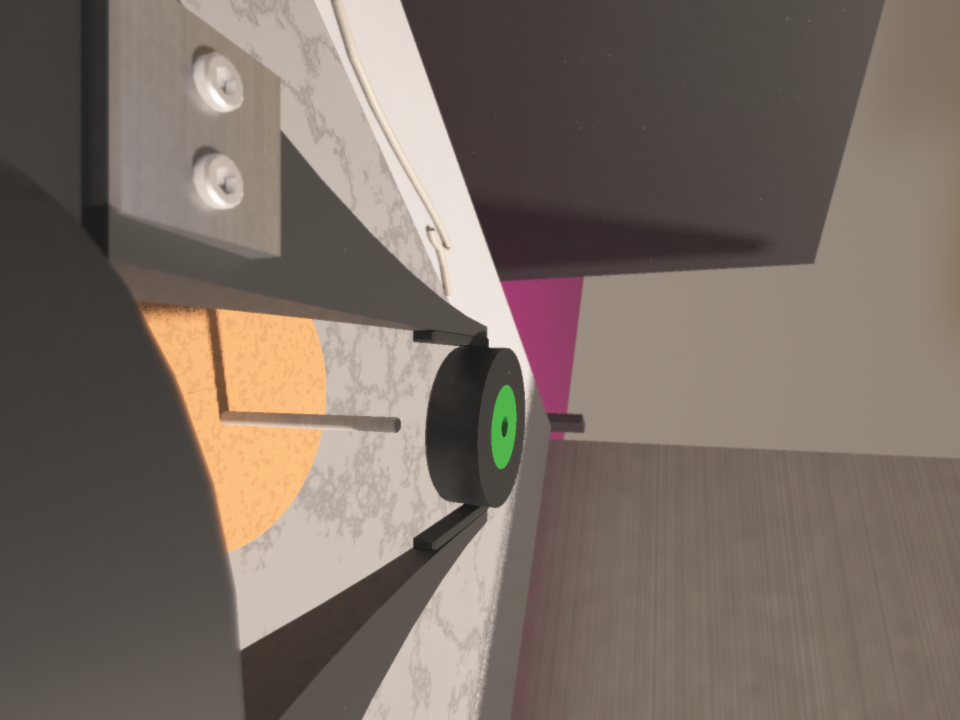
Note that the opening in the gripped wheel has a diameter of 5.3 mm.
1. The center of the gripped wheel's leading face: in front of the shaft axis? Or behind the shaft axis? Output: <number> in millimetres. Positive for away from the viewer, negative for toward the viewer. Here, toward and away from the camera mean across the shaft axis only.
0
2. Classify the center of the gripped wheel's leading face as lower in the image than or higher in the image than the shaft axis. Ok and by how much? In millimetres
1 mm higher
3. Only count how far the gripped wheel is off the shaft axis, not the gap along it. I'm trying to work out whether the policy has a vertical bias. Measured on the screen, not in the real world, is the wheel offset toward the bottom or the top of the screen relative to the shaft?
Top
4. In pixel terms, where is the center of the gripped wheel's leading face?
[456, 422]
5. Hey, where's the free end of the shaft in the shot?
[398, 425]
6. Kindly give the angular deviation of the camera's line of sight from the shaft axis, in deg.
62.0
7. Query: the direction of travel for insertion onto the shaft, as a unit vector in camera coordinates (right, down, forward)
[-0.94, 0.00, 0.35]
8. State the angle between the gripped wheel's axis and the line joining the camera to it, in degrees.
68.3
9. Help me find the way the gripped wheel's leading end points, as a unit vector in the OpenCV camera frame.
[-0.94, -0.04, 0.35]
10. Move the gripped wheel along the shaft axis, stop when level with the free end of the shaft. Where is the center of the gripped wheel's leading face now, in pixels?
[398, 420]
